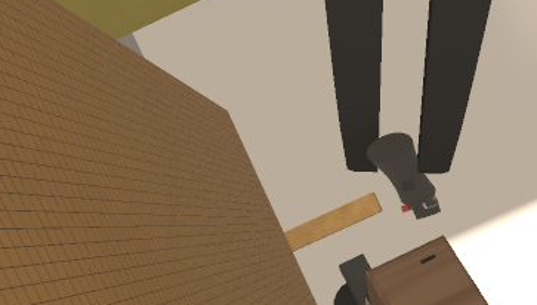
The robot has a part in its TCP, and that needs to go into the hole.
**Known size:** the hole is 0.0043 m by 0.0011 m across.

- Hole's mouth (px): (428, 259)
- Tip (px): (430, 214)
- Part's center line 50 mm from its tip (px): (401, 167)
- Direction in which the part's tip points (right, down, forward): [0.15, 0.06, 0.99]
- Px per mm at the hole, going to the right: 3.8
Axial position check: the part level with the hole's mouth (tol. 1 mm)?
No
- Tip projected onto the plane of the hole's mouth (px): (429, 240)
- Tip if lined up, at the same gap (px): (428, 234)
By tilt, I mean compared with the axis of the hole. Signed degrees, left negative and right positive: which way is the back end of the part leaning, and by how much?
-6°
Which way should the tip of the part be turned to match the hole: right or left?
Left
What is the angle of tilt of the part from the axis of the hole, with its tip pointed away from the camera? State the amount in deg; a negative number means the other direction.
23
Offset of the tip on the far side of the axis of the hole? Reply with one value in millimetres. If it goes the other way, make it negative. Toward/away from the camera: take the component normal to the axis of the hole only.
5.7
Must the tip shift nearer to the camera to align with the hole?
Yes
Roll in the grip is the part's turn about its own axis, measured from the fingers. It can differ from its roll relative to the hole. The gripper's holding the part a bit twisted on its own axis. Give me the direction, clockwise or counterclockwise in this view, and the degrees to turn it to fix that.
Clockwise, 18°
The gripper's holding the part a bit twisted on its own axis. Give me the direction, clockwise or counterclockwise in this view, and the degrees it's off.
Counterclockwise, 18°
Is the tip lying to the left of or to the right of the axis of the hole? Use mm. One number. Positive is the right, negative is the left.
0.4
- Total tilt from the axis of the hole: 24 degrees
